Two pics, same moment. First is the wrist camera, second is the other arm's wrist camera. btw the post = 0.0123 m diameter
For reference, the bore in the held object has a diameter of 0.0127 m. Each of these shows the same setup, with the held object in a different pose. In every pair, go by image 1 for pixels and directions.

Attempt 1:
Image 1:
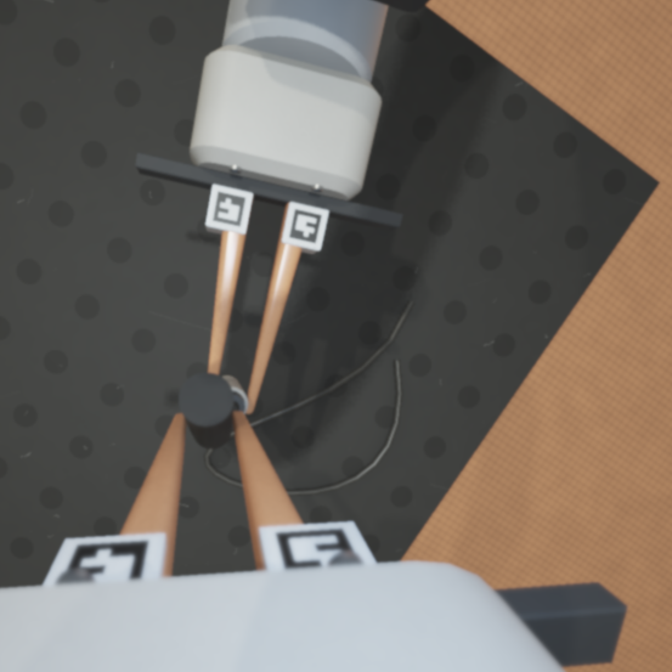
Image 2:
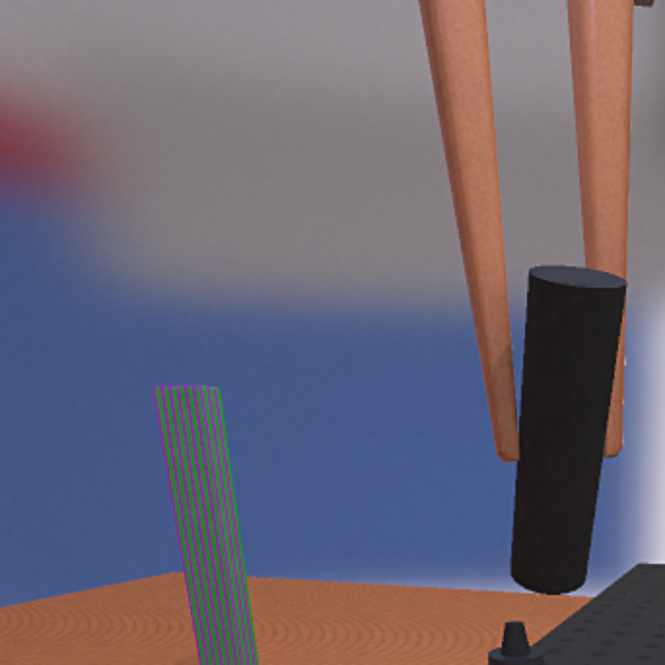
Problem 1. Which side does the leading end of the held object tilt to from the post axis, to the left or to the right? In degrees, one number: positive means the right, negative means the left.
+1.6
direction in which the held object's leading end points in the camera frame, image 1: [-0.04, 0.23, 0.97]

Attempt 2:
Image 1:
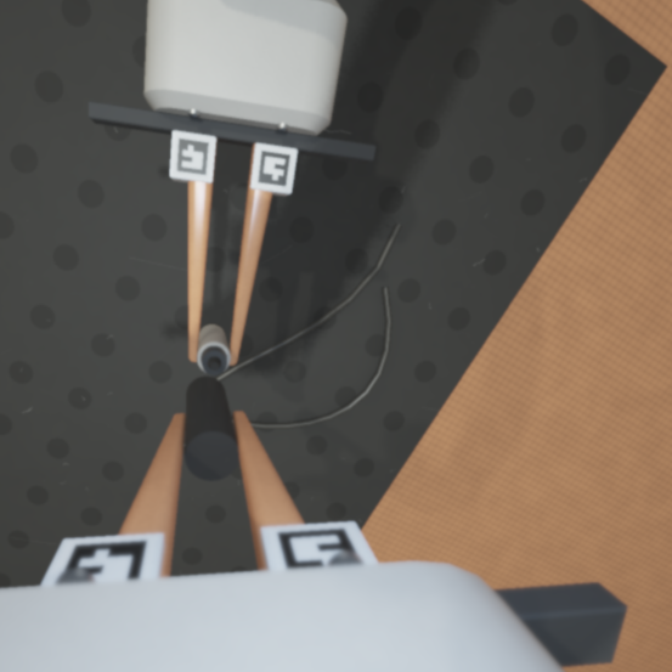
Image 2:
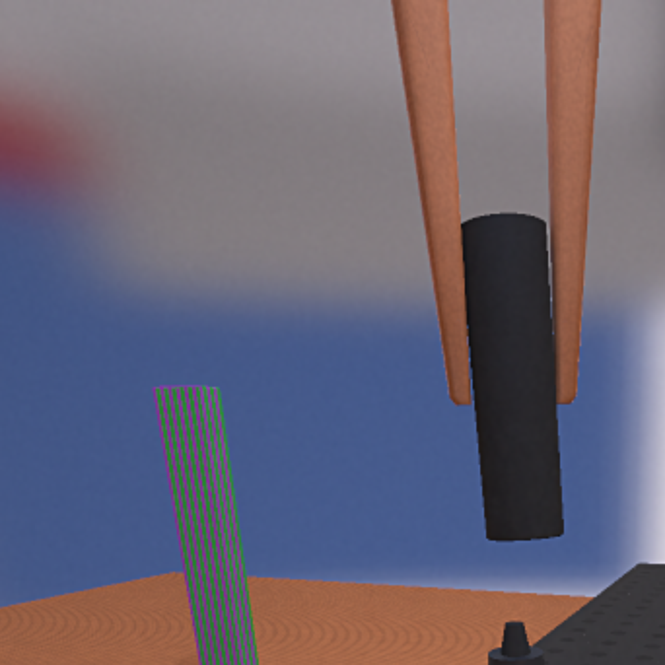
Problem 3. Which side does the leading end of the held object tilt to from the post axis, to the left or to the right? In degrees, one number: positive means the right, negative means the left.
-1.8
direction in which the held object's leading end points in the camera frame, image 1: [-0.11, -0.33, 0.94]

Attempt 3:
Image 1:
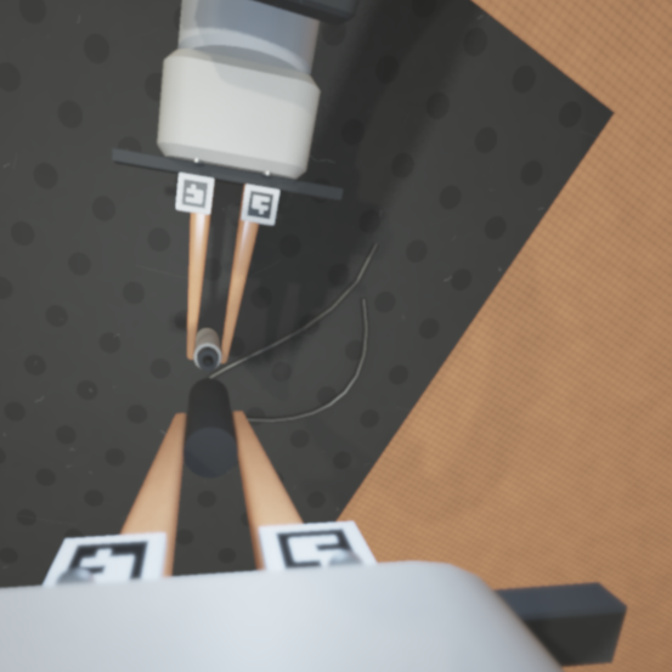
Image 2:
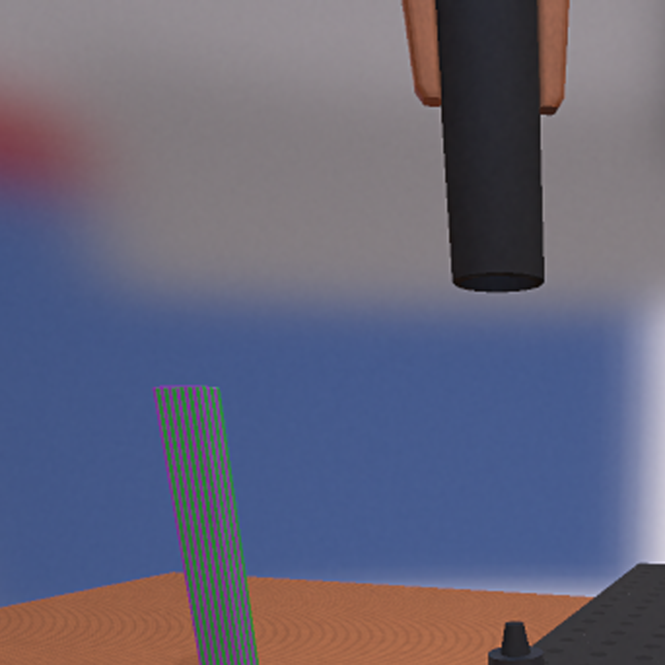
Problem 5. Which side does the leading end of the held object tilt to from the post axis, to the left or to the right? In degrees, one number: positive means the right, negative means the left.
0.0
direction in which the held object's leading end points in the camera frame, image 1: [-0.08, -0.29, 0.95]
